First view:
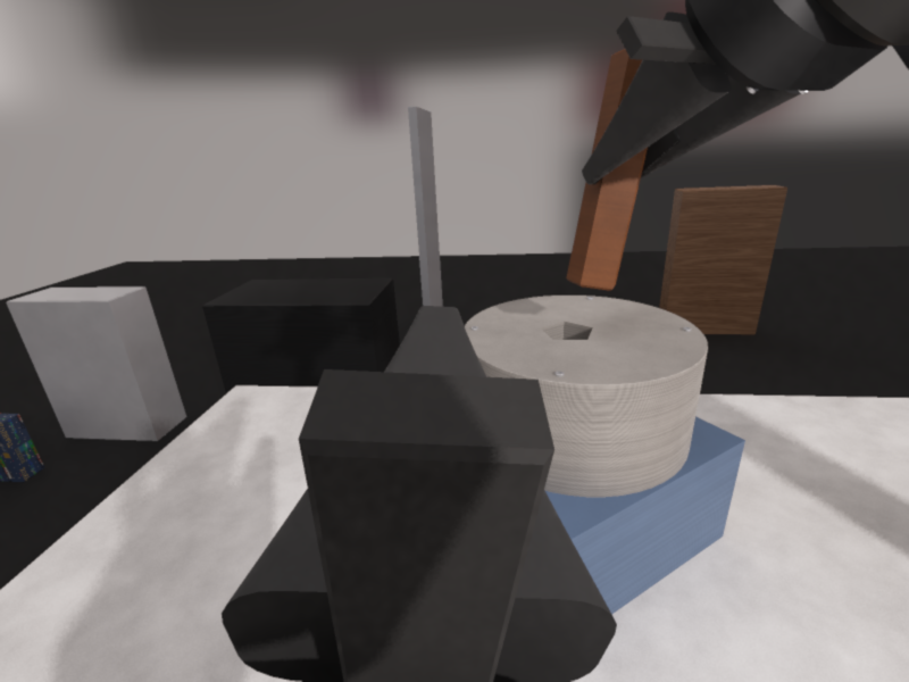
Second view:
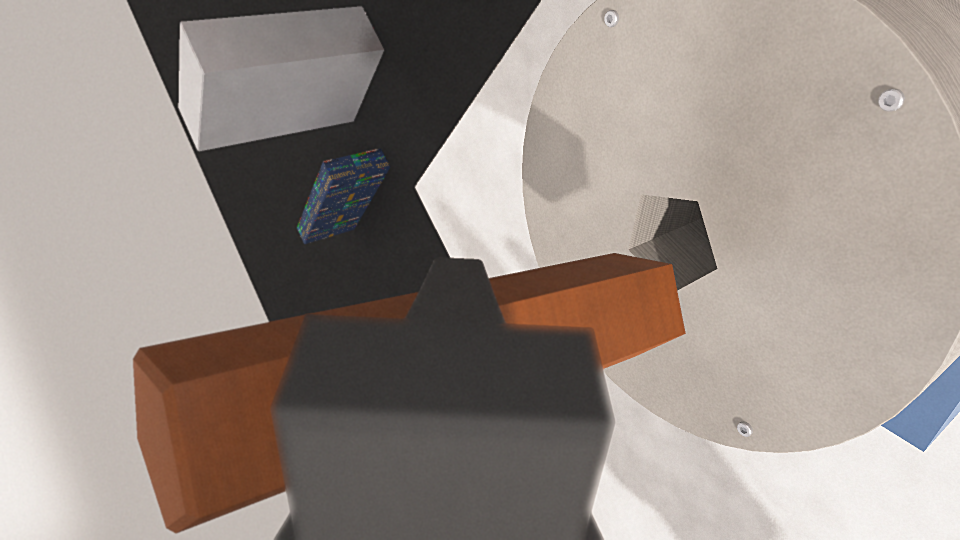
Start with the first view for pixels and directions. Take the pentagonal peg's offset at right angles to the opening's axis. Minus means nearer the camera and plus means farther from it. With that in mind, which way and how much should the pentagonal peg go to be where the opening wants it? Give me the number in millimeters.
+11 mm
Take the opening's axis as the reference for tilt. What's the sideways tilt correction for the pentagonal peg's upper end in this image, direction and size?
Left, 8.2°
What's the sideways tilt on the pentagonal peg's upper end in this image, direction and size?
Right, 8.2°
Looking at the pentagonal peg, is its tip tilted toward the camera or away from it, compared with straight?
toward
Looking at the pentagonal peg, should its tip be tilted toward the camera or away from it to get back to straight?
away
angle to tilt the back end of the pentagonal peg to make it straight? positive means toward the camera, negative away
+7.5°
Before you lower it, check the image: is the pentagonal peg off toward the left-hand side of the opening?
No
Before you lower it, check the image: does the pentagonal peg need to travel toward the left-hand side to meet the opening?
Yes
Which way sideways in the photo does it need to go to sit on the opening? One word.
left
